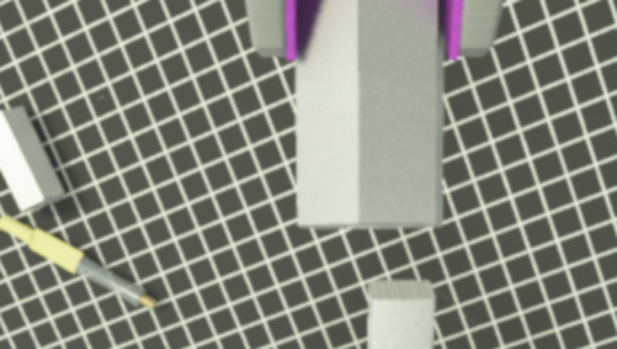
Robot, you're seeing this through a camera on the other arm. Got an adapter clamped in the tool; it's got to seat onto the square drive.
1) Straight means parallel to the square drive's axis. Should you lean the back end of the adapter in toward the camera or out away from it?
toward

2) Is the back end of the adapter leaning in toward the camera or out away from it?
away

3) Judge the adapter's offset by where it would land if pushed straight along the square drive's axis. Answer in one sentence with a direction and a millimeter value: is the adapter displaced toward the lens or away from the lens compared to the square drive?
It is displaced 5.8 mm toward the lens.

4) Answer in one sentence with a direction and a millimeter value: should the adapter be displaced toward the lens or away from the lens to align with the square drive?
It should be displaced 5.8 mm away from the lens.

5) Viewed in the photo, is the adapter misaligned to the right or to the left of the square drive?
Left
